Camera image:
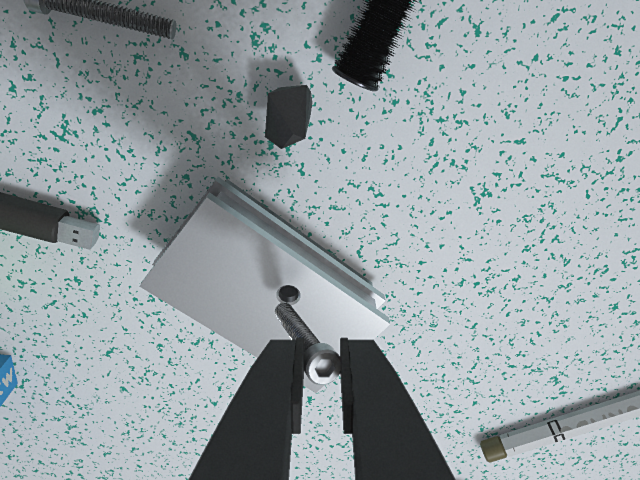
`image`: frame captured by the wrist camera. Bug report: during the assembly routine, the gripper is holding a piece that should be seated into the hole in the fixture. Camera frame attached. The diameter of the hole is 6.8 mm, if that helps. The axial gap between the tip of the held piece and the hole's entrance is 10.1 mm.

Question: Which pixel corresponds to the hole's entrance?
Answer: (288, 295)
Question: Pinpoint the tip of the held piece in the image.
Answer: (283, 310)
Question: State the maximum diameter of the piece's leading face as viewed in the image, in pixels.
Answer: 18 px
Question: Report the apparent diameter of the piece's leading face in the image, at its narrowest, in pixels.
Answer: 16 px
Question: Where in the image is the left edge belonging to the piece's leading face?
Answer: (274, 310)
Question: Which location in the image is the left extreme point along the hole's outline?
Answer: (278, 294)
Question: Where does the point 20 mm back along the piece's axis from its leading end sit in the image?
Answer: (300, 334)
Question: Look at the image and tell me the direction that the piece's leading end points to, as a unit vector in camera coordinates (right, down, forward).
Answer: [-0.31, -0.20, 0.93]
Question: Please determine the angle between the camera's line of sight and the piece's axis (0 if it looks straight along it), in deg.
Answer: 24°
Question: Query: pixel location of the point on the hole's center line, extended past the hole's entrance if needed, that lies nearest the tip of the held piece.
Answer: (286, 312)
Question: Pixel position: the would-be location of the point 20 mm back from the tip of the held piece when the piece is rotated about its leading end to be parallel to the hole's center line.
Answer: (278, 351)
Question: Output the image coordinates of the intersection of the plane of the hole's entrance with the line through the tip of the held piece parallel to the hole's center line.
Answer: (285, 293)
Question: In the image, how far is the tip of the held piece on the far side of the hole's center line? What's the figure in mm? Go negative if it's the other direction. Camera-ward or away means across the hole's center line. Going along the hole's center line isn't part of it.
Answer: -1
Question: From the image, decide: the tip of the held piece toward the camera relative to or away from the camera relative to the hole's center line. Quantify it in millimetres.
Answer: toward, 1 mm
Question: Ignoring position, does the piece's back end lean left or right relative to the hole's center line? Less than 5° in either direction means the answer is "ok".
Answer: right
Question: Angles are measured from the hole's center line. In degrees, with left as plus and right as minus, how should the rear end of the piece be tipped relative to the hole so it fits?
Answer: +16°
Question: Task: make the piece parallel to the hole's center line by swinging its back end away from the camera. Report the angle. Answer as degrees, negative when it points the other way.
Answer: 17
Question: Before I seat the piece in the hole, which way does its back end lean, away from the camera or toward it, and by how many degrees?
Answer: Toward the camera, by 17 degrees.
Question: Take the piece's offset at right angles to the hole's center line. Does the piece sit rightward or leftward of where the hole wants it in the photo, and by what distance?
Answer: Leftward, 1 mm
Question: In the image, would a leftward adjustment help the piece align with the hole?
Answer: No
